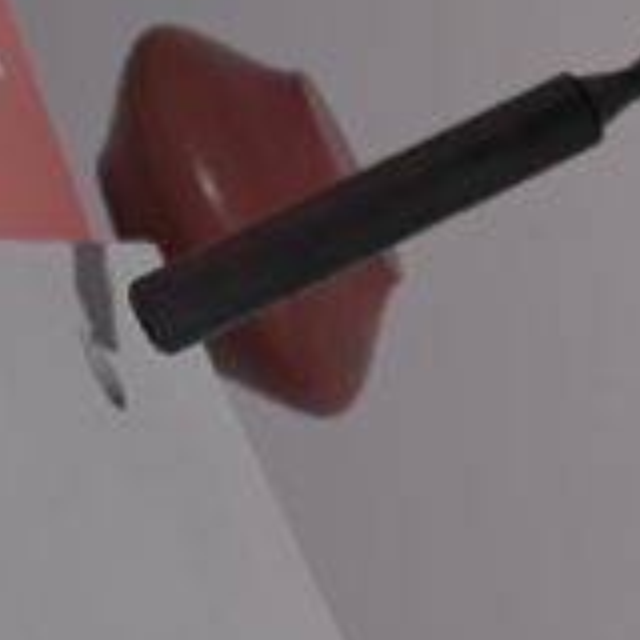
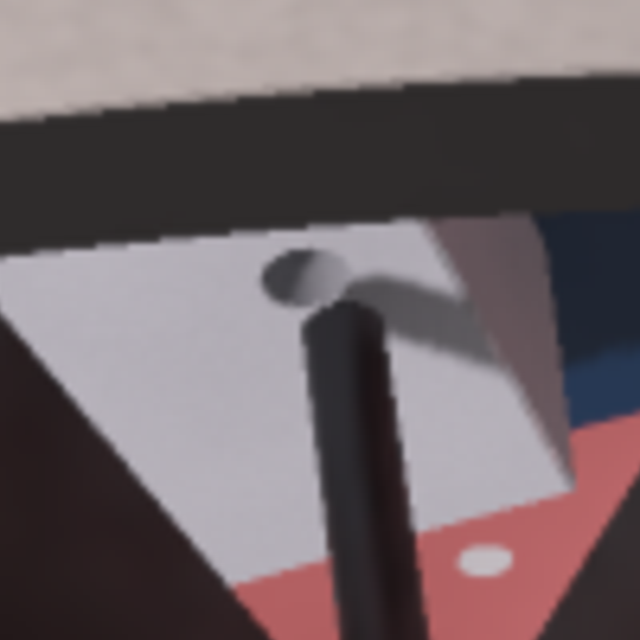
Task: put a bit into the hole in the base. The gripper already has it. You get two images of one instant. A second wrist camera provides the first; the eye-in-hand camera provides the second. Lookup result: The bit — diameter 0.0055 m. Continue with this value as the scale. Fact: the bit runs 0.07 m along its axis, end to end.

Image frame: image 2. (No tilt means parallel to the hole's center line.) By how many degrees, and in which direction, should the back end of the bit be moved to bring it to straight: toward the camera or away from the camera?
3°, toward the camera
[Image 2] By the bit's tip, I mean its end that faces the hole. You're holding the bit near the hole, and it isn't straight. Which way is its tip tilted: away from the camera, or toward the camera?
toward
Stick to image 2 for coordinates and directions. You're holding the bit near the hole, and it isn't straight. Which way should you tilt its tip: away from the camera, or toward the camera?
away
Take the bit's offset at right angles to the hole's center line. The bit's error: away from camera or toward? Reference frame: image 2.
Away from the camera.
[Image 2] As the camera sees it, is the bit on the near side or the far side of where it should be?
the far side
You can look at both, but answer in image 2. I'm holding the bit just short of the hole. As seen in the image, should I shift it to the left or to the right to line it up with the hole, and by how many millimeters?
To the left, 2.1 mm
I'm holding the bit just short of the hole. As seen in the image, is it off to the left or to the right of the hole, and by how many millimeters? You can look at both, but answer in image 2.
To the right, 2.1 mm
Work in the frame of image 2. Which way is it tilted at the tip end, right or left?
left
